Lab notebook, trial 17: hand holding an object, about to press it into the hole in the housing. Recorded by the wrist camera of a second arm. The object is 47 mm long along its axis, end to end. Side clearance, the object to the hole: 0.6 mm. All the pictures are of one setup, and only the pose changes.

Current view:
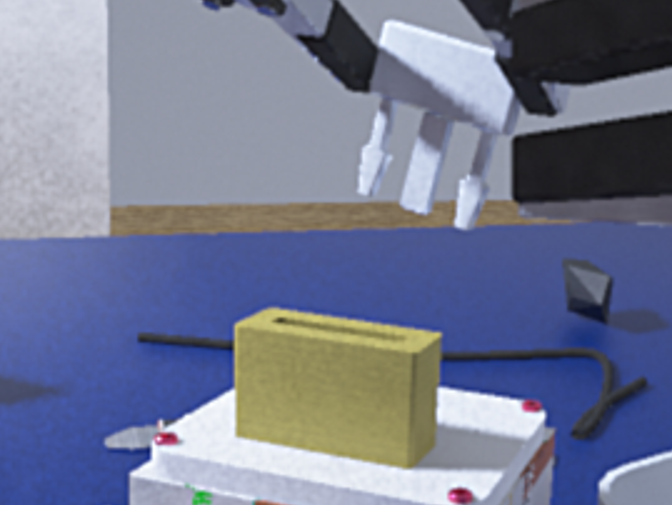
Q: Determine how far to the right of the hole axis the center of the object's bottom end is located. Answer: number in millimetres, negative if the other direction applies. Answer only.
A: 19.3

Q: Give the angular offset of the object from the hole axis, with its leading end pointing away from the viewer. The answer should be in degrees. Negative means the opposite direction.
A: 3
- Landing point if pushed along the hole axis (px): [409, 322]
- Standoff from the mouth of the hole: 31.9 mm

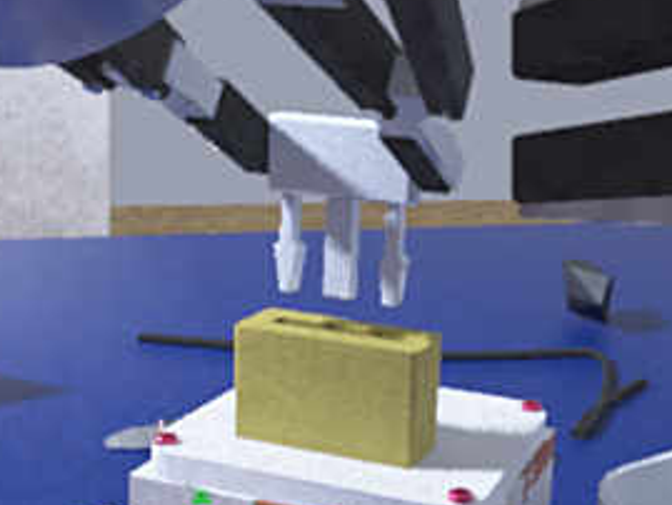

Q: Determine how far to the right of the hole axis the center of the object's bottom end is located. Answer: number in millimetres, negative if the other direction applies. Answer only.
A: 0.0

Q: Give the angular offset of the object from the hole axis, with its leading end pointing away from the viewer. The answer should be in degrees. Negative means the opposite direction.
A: 0
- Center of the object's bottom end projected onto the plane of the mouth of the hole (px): [339, 329]
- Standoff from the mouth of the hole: 9.2 mm
